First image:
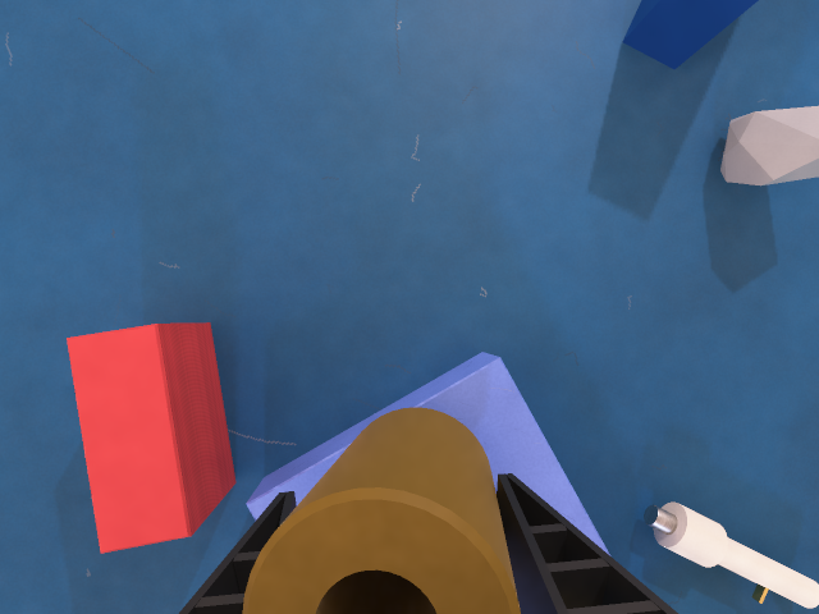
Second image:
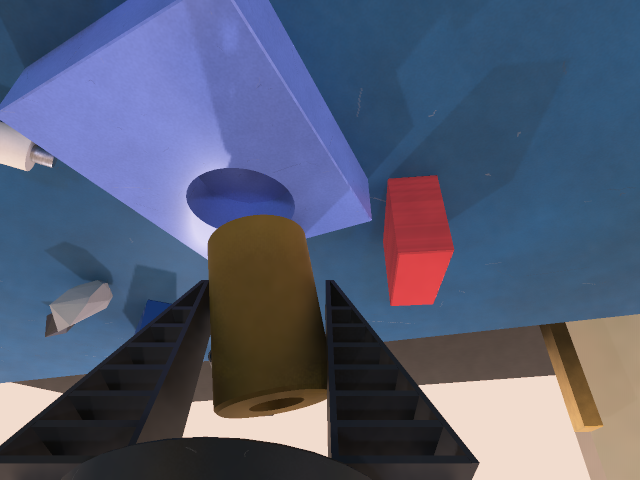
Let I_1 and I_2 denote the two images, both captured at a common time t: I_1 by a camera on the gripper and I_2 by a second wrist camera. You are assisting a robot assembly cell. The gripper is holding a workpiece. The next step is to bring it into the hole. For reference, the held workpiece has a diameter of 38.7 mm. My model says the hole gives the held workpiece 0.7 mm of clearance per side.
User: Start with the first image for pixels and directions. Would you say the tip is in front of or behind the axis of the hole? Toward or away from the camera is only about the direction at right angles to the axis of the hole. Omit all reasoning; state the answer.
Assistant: in front

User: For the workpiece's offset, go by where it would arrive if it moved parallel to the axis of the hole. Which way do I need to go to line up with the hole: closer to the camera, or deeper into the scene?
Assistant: Deeper into the scene.

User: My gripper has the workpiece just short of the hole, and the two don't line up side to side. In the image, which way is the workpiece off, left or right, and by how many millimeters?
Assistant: Left, 1.0 mm

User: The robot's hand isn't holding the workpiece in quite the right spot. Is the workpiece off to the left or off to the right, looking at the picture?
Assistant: It's off to the left.

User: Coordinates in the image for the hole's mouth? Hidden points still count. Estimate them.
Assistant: x=434, y=527

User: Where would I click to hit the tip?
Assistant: x=417, y=482

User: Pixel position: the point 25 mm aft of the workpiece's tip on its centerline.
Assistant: x=406, y=523

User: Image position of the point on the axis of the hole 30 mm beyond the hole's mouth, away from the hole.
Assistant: x=452, y=588

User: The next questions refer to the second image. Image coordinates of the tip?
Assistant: x=257, y=244

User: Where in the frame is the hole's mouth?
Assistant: x=241, y=205

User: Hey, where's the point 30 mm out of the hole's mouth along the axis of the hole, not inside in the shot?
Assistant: x=232, y=276

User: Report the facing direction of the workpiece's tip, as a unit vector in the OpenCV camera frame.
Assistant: [-0.18, -0.83, 0.52]

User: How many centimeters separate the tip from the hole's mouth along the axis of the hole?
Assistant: 0.76 cm

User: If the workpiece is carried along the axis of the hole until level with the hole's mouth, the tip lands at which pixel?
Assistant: x=259, y=228

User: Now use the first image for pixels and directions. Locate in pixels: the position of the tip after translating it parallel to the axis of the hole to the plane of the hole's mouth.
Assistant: x=414, y=472
